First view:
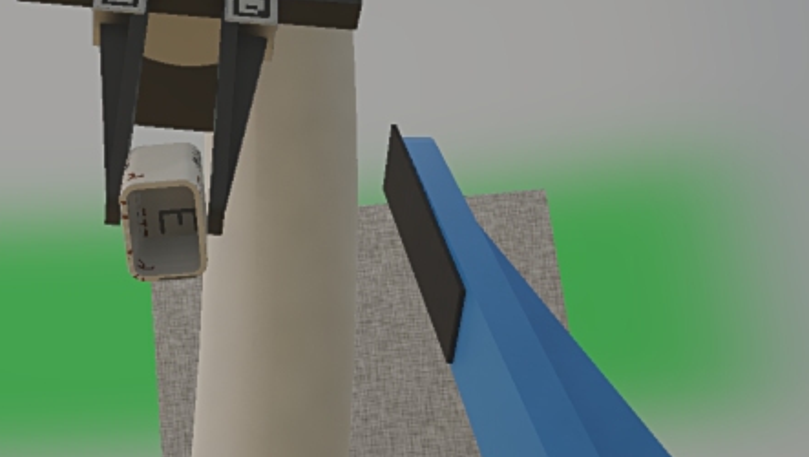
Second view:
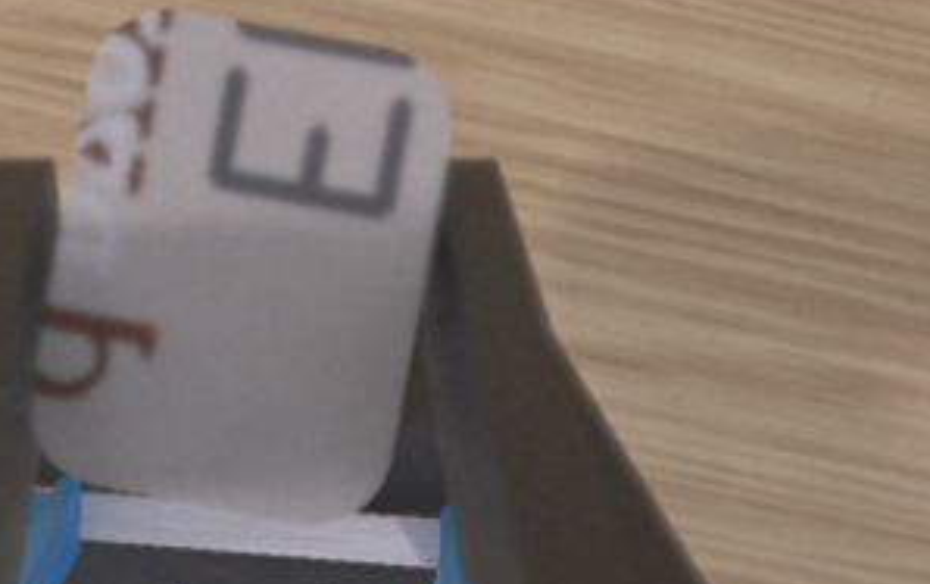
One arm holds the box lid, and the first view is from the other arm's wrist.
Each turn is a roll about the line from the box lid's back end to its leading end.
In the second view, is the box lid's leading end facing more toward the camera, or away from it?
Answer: Away

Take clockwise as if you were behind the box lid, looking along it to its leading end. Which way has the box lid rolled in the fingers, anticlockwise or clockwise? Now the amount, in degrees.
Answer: 10.6° clockwise
